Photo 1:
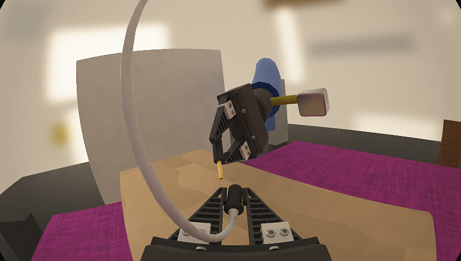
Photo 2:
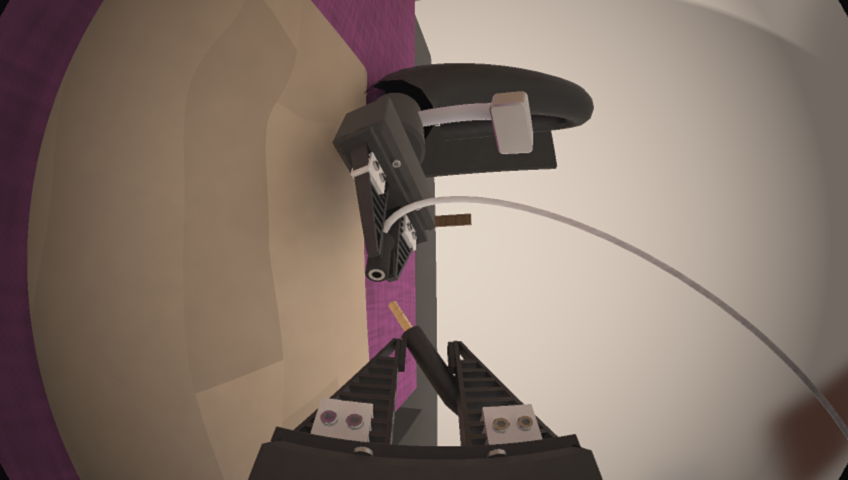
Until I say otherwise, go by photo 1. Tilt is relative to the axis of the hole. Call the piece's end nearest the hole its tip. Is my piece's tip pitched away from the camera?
Yes.
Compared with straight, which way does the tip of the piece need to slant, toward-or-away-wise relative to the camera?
Toward the camera
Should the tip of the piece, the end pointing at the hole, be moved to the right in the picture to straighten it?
No
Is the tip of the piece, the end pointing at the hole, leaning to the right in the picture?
Yes
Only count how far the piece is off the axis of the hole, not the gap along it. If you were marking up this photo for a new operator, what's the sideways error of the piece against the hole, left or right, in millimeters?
Left, 12.4 mm
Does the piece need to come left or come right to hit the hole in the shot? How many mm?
Right, 12.4 mm
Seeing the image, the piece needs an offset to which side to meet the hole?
The right
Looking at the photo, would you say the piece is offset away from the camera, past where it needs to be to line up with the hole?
No
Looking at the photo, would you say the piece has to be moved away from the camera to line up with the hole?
Yes
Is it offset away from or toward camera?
Toward
